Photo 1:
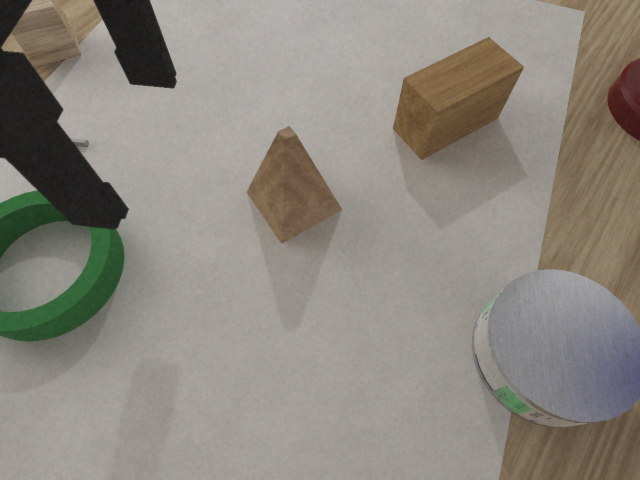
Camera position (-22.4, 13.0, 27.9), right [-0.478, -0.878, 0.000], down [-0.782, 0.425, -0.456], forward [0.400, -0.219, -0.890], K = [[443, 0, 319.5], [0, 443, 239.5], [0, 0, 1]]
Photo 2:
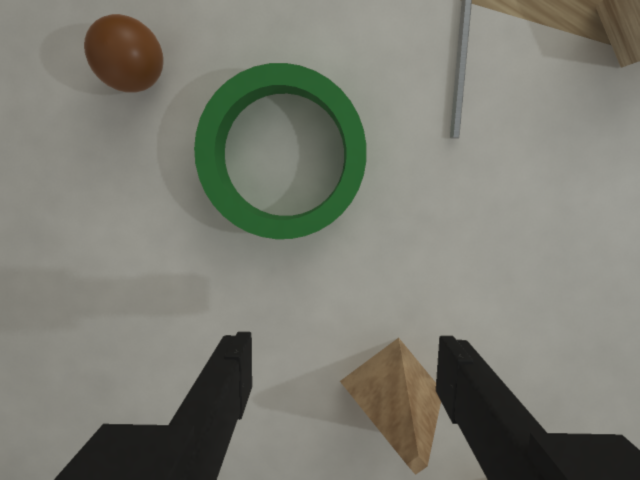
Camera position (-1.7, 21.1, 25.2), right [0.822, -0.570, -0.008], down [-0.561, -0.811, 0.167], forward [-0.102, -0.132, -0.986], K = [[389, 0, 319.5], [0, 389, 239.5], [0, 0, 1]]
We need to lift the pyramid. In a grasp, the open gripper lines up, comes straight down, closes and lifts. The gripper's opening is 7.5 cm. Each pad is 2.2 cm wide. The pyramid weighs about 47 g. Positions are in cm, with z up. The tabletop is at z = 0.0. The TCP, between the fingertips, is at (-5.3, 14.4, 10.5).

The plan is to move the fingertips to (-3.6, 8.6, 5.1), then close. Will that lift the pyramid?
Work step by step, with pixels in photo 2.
Open fingertips: (355, 379) and (489, 382)
Their height above the table: 5.1 cm
Way in: clear.
Between the pads: nothing. They close 0.8 cm to the side of it.
Answer: No.
